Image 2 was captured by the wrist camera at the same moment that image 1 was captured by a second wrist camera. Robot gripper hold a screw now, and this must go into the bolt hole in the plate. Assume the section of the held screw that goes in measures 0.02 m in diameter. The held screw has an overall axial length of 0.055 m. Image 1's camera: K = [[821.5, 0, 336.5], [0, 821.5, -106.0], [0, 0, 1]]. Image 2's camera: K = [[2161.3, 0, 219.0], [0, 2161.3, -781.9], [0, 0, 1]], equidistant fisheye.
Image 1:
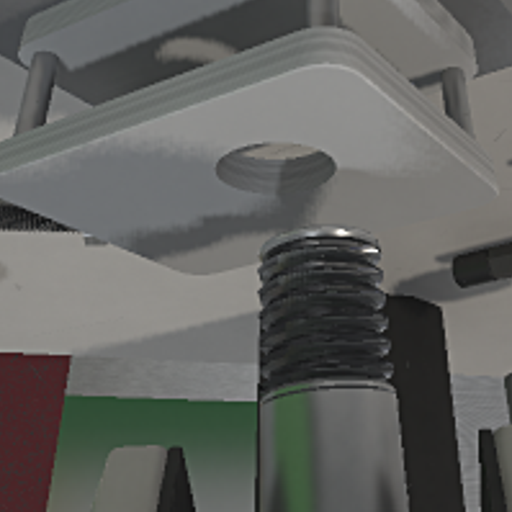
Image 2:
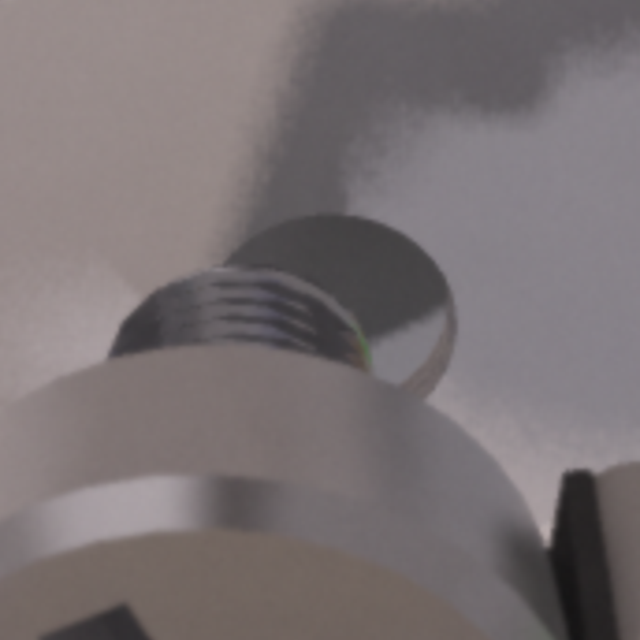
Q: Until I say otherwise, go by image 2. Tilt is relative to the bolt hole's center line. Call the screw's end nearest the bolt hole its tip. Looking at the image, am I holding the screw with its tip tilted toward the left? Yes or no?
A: No
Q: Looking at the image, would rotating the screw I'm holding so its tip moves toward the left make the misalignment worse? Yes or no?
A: No
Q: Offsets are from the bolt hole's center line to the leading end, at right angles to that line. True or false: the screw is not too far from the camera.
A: True
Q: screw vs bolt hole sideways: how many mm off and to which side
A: 6.7 mm, left
